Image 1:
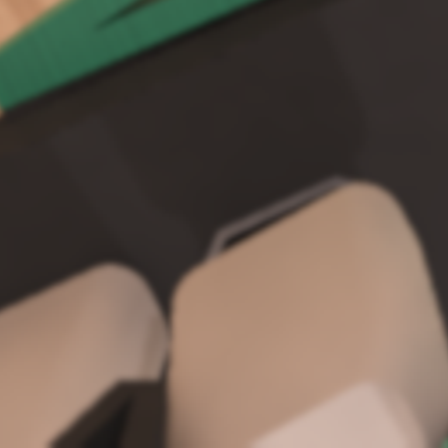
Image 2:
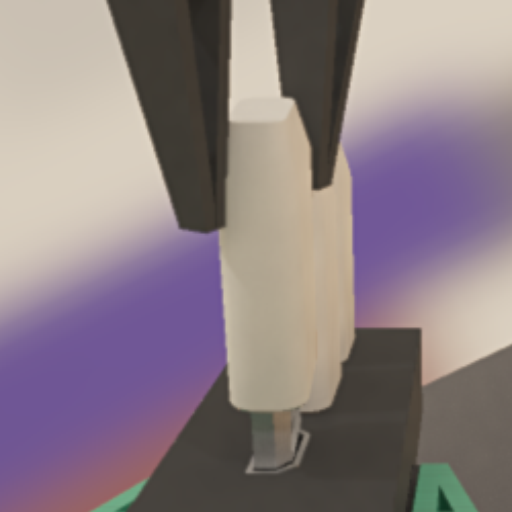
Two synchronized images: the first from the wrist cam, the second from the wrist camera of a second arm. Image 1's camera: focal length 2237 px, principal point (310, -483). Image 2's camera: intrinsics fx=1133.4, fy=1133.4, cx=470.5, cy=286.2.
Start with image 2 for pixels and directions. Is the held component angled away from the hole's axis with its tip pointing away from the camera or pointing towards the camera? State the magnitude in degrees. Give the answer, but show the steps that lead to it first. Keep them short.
If it were straight, the held component would be seen about 69° from end-on
It's seen about 61° from end-on
Its rear end leans 69 - 61 = 8° towards the camera, so its tip points away from the camera
=> away, 8 degrees
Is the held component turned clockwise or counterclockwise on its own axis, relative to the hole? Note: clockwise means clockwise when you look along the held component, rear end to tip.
counterclockwise
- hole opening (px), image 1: (294, 239)
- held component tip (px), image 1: (293, 245)
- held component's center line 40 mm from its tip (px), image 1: (314, 444)
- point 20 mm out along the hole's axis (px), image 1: (271, 345)
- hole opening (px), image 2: (280, 449)
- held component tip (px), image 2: (279, 441)
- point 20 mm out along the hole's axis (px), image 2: (274, 301)
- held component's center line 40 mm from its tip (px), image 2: (263, 142)
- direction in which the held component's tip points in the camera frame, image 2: [-0.02, 0.93, 0.37]
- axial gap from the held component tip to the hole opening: 1.0 mm
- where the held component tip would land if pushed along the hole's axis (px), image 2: (279, 449)
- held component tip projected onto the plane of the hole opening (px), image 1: (294, 240)
